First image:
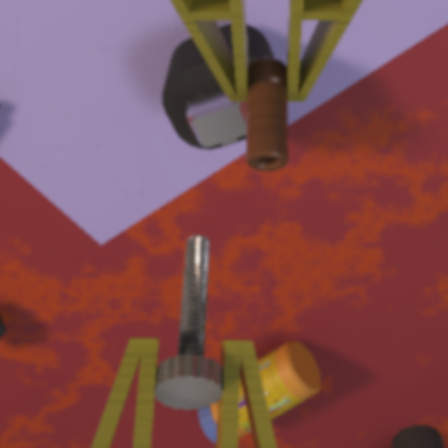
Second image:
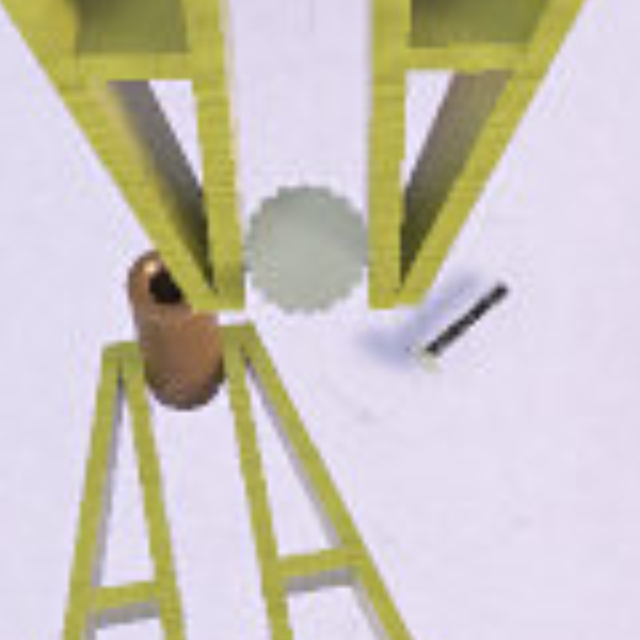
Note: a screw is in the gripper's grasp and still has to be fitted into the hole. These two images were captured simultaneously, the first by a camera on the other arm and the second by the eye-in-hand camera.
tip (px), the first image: (198, 242)
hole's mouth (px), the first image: (267, 163)
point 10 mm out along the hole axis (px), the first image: (266, 209)
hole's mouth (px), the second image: (169, 281)
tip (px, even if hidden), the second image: (302, 285)
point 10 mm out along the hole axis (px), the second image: (161, 233)
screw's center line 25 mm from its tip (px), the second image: (305, 249)
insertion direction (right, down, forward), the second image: [0.02, 0.42, 0.91]
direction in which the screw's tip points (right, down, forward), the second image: [0.00, 0.07, 1.00]
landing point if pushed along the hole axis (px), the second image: (304, 381)
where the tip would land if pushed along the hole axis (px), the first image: (204, 133)
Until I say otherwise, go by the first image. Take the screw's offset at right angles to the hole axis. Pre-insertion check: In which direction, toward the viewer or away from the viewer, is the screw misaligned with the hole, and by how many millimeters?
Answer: Toward the viewer, 12.7 mm
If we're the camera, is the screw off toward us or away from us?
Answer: toward us
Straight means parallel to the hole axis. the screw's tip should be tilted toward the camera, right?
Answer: yes
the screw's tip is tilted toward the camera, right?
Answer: no
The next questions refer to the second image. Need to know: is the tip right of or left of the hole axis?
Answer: right
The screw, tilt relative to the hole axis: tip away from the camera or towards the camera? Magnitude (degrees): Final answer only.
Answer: away, 21°
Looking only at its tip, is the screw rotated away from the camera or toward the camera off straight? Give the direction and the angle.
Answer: Away from the camera, 21°
